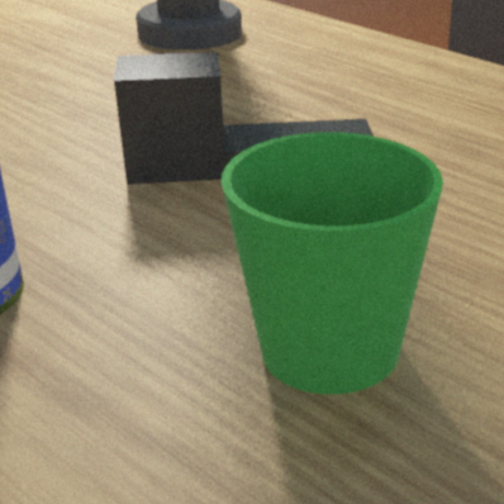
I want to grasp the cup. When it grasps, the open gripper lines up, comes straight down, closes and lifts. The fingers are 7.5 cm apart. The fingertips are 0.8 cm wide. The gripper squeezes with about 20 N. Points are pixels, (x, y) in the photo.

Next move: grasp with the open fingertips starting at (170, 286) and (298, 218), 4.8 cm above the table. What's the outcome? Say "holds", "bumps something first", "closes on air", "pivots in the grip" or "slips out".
bumps something first
